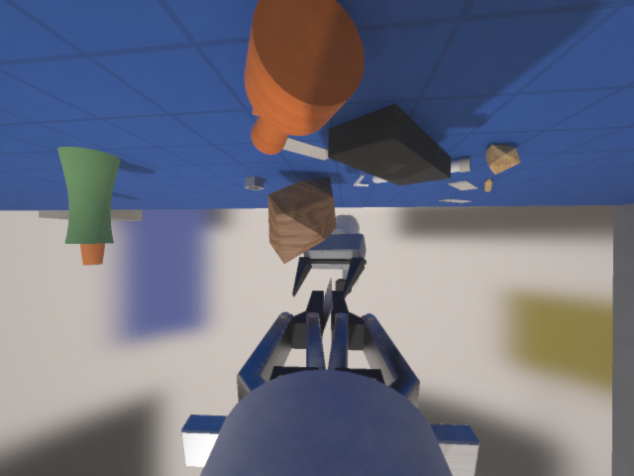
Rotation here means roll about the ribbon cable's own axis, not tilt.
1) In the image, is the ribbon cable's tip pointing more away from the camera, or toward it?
Away
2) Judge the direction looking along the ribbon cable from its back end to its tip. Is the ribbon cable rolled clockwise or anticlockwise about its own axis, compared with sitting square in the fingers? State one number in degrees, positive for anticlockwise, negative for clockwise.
-18
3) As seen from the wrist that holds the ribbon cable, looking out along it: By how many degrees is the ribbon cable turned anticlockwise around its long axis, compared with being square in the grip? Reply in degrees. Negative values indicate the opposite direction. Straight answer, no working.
-18
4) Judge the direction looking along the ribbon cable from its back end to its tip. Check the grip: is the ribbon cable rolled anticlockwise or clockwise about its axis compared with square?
Clockwise
